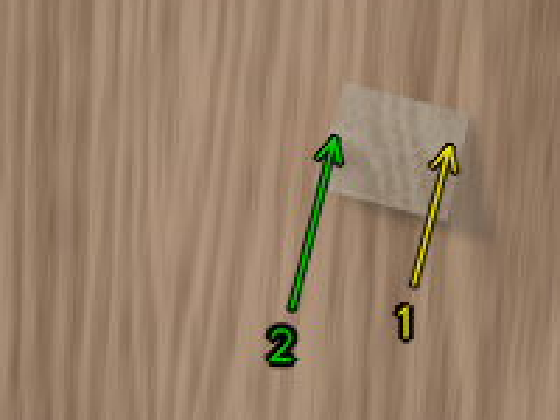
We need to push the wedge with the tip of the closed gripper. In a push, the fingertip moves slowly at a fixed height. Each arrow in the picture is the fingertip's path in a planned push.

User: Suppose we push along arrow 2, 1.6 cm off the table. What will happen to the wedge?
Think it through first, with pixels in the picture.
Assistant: The push goes from [292, 308] to [334, 139].
In the picture, it goes mostly up.
The center of mass is at [390, 163].
The push's line passes left of the center of mass.
Pushing up, left of the center of mass, turns it clockwise.
Answer: It slides, and turns clockwise by about 35° (seen from above).
